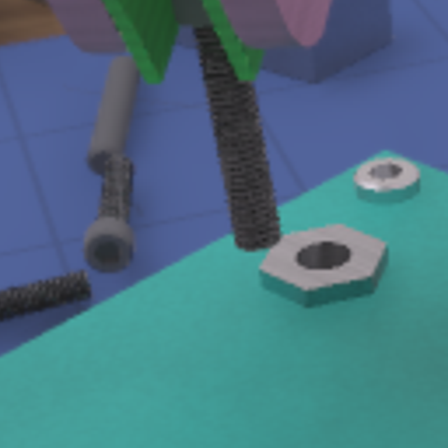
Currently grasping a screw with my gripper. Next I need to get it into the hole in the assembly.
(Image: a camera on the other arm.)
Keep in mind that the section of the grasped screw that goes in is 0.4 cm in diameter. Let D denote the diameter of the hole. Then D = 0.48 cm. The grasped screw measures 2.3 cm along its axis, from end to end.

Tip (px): (258, 241)
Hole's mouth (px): (323, 255)
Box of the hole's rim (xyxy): [295, 241, 351, 270]
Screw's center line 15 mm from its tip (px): (225, 67)
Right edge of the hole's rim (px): (351, 253)
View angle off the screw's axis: 65 deg
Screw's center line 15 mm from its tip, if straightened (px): (239, 71)
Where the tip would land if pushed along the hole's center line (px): (264, 289)
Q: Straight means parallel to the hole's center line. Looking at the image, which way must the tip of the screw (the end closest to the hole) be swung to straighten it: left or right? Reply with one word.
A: left
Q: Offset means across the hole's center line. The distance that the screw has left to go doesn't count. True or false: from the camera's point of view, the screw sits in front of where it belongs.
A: True
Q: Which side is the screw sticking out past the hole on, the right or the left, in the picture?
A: left
